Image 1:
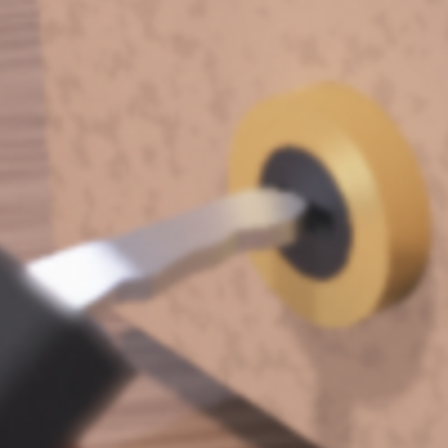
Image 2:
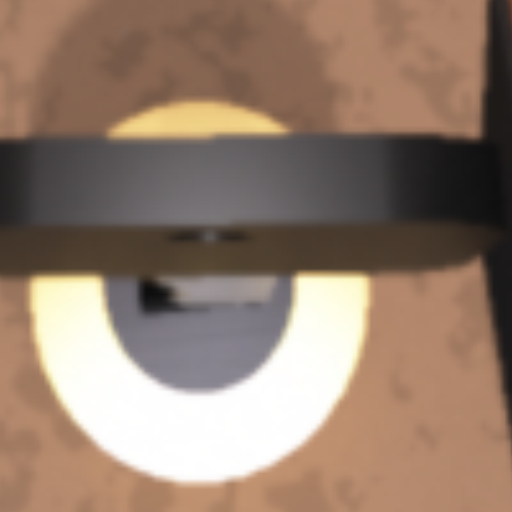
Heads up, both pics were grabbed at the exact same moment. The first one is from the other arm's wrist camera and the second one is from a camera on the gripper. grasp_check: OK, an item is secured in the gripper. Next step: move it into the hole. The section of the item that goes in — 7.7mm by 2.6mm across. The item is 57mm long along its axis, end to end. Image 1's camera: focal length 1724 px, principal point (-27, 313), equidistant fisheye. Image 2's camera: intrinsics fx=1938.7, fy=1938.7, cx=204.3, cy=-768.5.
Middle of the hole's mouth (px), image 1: (304, 213)
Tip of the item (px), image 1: (298, 209)
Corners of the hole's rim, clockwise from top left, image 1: (275, 182), (335, 213), (334, 244), (275, 213)
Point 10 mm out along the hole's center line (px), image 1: (224, 244)
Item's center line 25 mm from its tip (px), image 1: (85, 287)
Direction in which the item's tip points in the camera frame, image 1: [0.84, -0.31, 0.44]
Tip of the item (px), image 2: (210, 283)
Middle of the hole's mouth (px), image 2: (199, 282)
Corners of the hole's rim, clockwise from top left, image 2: (136, 261), (257, 248), (262, 303), (140, 315)
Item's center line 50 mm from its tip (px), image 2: (209, 197)
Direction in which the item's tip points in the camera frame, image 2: [0.00, 0.54, 0.84]
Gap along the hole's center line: 0.2 mm
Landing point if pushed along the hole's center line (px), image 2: (210, 283)
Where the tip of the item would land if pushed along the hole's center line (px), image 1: (299, 209)
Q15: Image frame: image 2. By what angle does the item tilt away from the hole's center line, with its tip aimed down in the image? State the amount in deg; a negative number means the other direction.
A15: -1
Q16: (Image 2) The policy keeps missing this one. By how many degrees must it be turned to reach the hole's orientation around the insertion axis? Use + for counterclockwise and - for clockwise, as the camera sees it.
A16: 5°
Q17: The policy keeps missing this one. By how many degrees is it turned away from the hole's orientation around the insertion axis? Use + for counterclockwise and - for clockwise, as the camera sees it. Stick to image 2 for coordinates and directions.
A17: -5°
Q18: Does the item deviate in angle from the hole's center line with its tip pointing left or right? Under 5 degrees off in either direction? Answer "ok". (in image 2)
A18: ok
